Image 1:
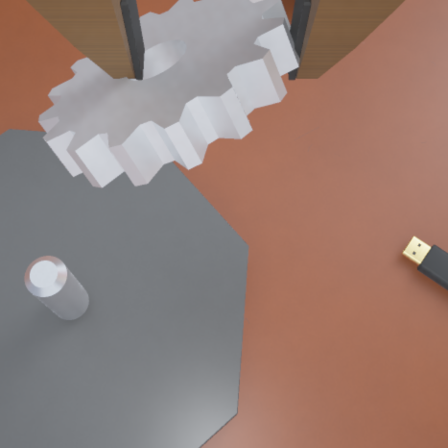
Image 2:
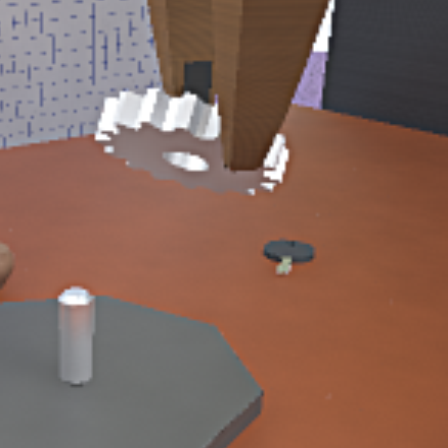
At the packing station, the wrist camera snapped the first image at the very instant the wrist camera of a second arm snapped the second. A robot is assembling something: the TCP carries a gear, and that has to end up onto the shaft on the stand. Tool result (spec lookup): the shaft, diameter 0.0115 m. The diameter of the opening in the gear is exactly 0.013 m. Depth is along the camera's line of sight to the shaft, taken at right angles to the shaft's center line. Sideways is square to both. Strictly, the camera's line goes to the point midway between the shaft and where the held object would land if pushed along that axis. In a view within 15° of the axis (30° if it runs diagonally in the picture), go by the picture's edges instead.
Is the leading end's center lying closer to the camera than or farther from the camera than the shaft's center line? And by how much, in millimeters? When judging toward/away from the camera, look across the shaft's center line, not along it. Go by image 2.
29.7 mm closer
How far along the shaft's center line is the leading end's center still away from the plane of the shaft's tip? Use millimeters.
52.5 mm
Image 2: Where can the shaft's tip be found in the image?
(75, 292)
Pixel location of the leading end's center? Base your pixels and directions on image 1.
(176, 96)
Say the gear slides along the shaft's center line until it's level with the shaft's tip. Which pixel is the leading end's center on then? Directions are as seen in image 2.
(176, 333)
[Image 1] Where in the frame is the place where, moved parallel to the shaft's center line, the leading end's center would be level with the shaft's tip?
(187, 200)
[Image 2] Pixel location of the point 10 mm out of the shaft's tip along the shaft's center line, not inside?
(75, 264)
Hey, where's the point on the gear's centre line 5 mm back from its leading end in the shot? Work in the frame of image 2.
(190, 143)
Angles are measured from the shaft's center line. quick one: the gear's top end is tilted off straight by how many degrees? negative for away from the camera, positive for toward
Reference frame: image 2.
-31°
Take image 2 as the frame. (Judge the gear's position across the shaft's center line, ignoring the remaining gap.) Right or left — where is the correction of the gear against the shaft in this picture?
Left
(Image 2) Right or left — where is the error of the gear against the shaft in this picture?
Right
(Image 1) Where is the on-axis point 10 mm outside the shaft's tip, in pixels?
(32, 262)
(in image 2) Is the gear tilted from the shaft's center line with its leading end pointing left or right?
left
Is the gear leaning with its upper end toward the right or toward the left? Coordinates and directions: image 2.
Its upper end is leaning toward the right.
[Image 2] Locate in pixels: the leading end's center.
(185, 161)
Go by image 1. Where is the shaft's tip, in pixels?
(43, 274)
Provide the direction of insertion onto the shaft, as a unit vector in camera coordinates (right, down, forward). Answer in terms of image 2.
[0.01, 0.90, 0.44]
